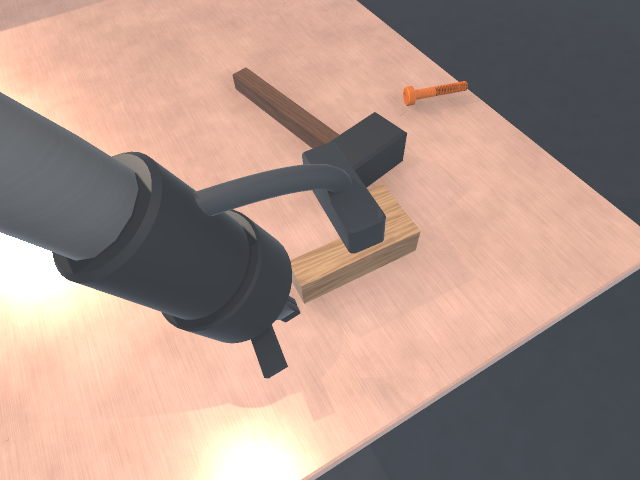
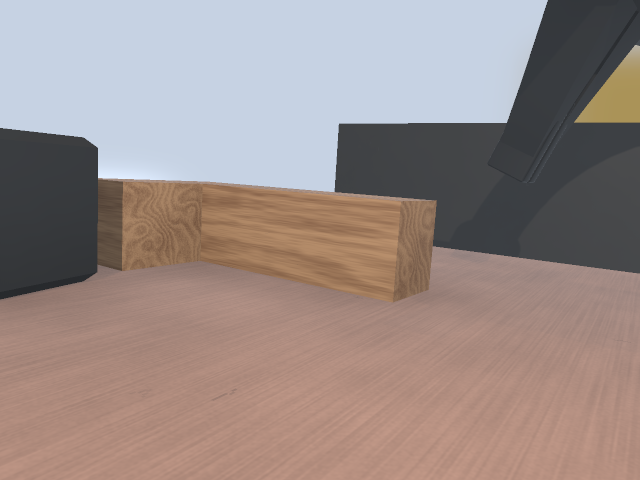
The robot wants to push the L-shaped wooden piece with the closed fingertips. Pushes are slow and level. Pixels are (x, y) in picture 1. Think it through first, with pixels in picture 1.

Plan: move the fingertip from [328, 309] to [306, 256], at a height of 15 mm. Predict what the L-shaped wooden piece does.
Center of mass: [360, 244]
Looking along the push, its line passes 51 mm left of the center of mass.
Pushing on the left turns it clockwise.
Answer: It slides, and turns clockwise by about 30° (seen from above).
